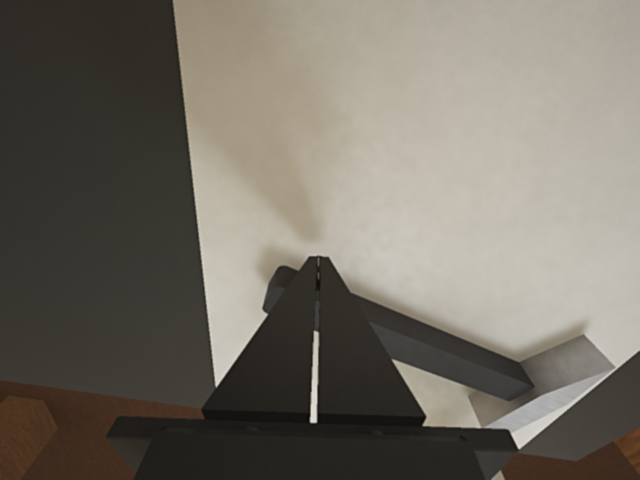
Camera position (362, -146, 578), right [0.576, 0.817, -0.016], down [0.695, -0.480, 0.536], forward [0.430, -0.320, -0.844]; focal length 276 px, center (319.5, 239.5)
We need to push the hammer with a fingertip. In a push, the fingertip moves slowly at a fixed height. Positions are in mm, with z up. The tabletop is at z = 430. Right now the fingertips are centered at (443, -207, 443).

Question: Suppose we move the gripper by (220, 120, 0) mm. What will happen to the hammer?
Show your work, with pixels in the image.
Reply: The push goes from (318, 262) to (595, 374).
In the image, it goes mostly right.
The center of mass is at (512, 387).
The push's line passes above the center of mass.
Pushing right, above the center of mass, turns it clockwise.
Answer: It slides, and turns clockwise by about 35° (seen from above).

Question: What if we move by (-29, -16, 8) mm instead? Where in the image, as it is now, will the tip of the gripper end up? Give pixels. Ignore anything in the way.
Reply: (265, 250)

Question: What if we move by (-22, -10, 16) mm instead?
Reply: (278, 261)
